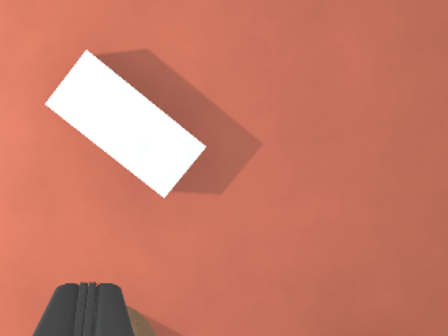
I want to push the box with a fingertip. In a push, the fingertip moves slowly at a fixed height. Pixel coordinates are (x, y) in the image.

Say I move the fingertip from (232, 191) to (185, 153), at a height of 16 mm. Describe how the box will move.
It slides along with almost no turn.
